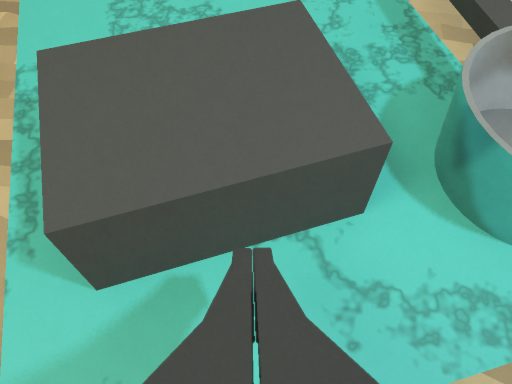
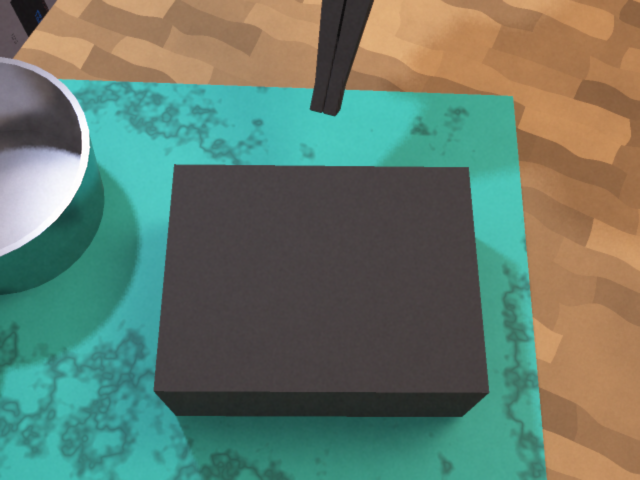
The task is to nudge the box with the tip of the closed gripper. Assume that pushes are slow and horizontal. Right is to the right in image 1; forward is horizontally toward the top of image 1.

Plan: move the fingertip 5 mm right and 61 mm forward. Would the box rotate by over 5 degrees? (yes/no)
yes

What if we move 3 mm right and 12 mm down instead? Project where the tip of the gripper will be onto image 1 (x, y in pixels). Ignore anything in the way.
(260, 280)

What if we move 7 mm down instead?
(253, 274)
